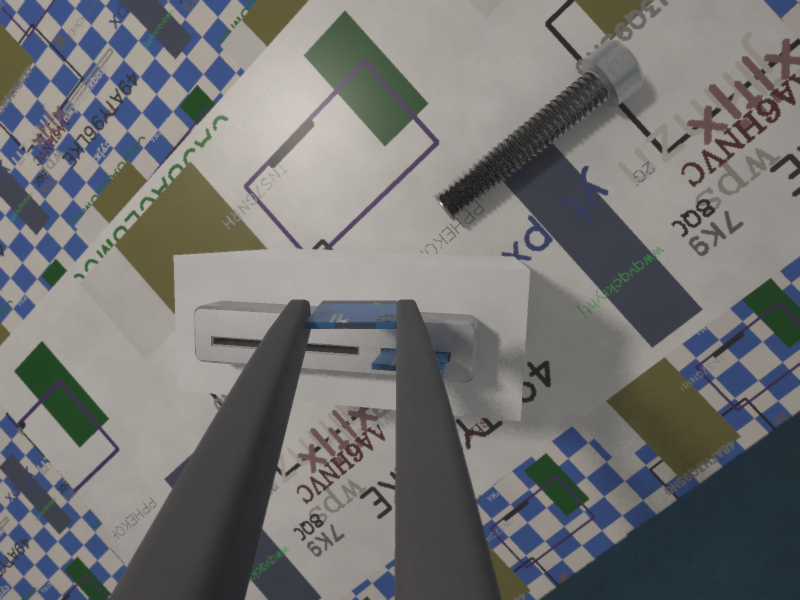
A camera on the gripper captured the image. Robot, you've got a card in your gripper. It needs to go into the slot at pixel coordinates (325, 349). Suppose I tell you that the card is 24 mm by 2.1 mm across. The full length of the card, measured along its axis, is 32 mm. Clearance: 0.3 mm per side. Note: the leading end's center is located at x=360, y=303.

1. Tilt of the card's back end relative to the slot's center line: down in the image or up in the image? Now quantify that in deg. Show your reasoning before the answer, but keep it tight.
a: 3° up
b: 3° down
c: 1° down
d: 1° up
Leading end at x=360, y=303
30 mm back along its center line: x=351, y=323
If it were straight, that would be at x=332, y=318
The difference has a component of 5.3 px down in the image
At about 3.68 px/mm, that's 5.3 / 3.68 = 1.4 mm
Its back end leans asin(1.4 / 30) = 3° that way, so its leading end points up in the image
Answer: b
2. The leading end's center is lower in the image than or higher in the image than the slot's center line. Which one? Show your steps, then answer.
Leading end at x=360, y=303, slot at x=325, y=349
Gap along the axis ≈ 20.6 mm
Pushed straight in, it lands at x=373, y=295
Its miss has a component of 54.7 px up in the image
Scale that way ≈ 2.65 px/mm
Offset = 54.7 / 2.65 = 20.6 mm
Answer: higher
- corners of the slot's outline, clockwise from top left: x=295, y=343, x=357, y=347, x=357, y=354, x=294, y=350
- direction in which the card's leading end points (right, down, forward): [0.00, -0.17, 0.99]
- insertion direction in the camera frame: [0.17, -0.12, 0.98]
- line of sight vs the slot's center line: 22°
